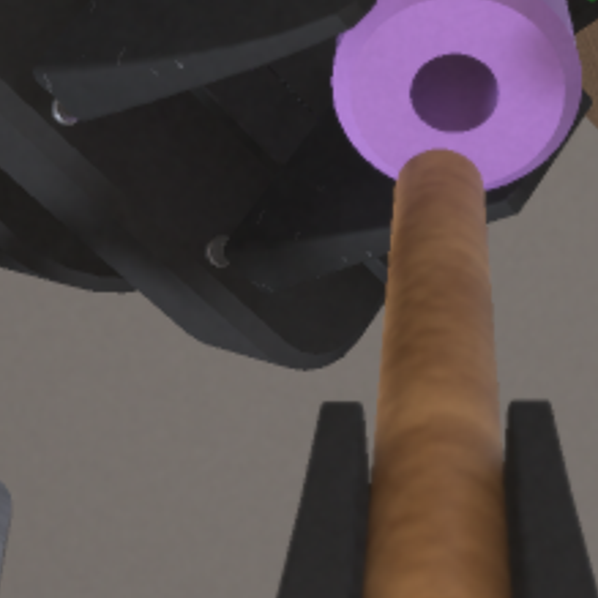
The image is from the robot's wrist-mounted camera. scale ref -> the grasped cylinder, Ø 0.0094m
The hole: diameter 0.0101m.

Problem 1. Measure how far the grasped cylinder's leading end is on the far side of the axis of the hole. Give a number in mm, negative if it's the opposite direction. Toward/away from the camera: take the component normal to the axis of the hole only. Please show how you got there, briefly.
Tip at x=439, y=190, hole at x=454, y=93
Gap along the axis ≈ 14.6 mm
Pushed straight in, it lands at x=438, y=124
Its miss has a component of 30.7 px farther from the camera
Scale that way ≈ 7.75 px/mm
Offset = 30.7 / 7.75 = 4.0 mm
Final answer: 4.0
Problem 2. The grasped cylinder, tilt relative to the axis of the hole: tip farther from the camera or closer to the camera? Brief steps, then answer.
Tip at x=439, y=190
50 mm back along its center line: x=437, y=460
If it were straight, that would be at x=443, y=534
The difference has a component of 69.7 px closer to the camera
At about 9.66 px/mm, that's 69.7 / 9.66 = 7.2 mm
Its tail end leans asin(7.2 / 50) = 8° that way, so its tip points farther from the camera
Final answer: farther
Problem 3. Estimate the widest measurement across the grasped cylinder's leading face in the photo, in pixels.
89
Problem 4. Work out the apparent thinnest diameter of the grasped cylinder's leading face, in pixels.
81
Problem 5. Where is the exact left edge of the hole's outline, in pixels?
x=410, y=94
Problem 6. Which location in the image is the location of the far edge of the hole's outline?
x=455, y=132
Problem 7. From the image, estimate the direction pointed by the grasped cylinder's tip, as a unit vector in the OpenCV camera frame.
[-0.01, -0.43, 0.90]
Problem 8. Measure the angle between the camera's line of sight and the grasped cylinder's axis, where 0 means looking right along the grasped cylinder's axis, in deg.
23
